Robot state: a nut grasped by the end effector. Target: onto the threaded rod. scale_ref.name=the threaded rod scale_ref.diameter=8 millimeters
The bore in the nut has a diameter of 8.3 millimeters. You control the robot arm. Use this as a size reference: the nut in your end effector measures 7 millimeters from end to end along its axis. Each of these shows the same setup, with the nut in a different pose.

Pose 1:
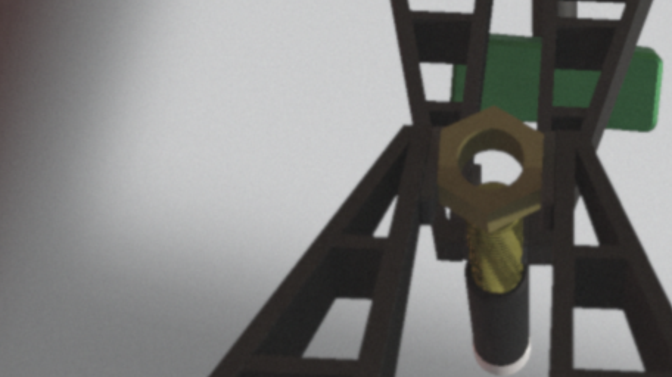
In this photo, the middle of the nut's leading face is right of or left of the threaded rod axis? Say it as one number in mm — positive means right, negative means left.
0
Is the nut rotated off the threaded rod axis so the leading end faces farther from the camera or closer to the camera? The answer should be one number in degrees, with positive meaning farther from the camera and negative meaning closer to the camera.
0
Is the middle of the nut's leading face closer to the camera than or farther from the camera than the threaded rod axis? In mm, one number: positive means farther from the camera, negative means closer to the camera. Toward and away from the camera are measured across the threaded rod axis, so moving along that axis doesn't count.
0
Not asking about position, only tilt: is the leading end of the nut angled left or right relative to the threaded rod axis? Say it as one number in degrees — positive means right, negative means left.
0
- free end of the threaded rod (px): [493, 206]
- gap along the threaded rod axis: 9 mm

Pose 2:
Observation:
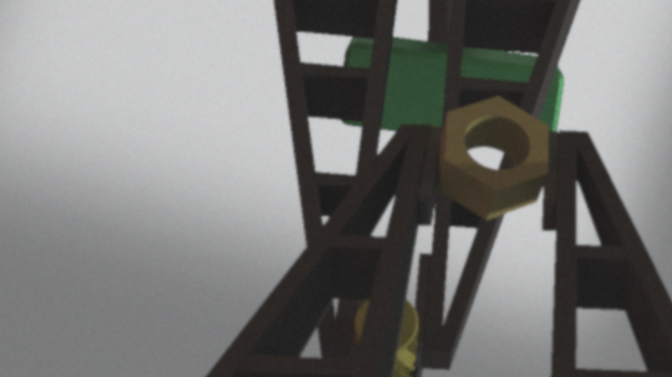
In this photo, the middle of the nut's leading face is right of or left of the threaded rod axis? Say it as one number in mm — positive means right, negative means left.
10
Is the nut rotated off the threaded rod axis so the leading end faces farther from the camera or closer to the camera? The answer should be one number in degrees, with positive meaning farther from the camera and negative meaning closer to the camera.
-16
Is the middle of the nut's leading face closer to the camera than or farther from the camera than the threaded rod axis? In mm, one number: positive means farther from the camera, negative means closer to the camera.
20
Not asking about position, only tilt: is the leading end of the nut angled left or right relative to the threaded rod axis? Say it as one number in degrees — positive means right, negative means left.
-5
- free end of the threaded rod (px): [386, 322]
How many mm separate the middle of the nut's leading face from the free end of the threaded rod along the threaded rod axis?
Hard to tell from nearly end-on: roughly 0 to 5 mm. A look from the side would settle it.

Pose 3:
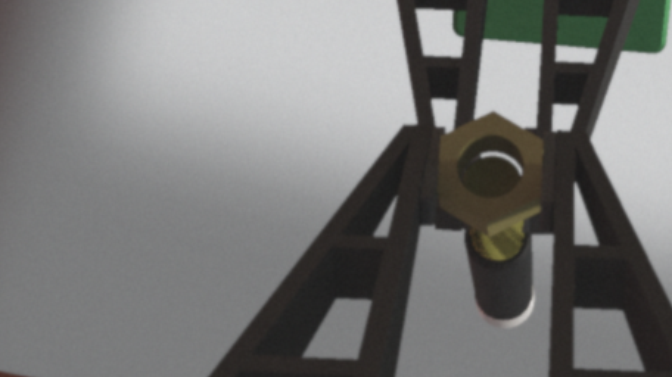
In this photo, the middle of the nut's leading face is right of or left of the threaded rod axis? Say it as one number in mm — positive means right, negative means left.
0
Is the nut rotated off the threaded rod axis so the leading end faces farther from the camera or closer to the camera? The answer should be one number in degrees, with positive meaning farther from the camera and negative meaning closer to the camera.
0
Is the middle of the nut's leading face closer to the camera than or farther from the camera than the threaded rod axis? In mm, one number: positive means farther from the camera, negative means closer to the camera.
0
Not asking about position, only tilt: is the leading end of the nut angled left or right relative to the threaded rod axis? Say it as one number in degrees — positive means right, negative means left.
0
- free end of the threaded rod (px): [492, 182]
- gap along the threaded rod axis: 0 mm

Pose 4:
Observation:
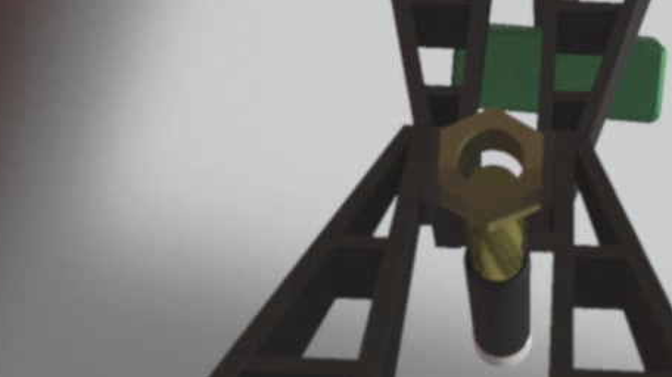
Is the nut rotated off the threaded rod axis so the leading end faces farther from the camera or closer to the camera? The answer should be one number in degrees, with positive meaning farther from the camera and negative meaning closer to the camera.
0
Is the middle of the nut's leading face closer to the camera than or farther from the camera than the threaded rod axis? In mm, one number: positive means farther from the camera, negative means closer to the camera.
0
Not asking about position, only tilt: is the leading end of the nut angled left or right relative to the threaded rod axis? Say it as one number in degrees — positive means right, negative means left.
0
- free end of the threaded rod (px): [492, 190]
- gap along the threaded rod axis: 3 mm

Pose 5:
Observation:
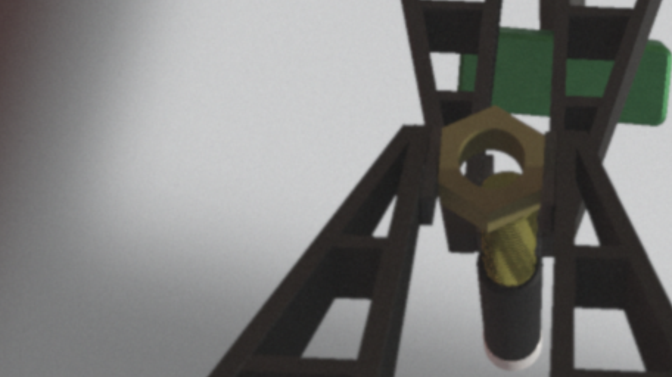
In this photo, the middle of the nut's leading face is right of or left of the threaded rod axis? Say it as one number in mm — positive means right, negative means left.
-2
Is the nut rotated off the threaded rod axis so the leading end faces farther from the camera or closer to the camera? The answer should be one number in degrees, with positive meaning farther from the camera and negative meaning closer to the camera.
0
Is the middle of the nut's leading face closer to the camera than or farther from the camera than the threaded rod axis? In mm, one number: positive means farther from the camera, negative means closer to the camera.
0
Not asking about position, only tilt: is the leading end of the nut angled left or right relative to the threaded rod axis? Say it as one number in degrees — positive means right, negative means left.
-3
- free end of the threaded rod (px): [507, 196]
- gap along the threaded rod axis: 5 mm

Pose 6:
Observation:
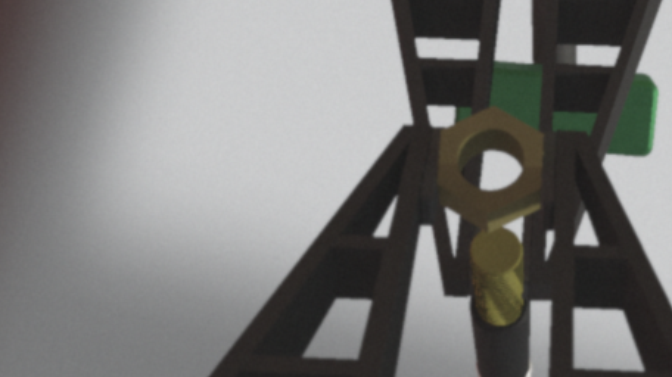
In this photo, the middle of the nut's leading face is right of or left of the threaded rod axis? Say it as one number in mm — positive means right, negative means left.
0
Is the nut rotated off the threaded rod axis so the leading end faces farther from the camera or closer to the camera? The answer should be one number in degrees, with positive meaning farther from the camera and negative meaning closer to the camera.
0
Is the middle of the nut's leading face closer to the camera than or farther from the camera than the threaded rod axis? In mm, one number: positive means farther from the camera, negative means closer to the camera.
0
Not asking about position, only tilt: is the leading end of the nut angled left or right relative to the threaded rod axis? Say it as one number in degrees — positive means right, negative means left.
0
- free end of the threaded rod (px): [496, 249]
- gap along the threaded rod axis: 26 mm
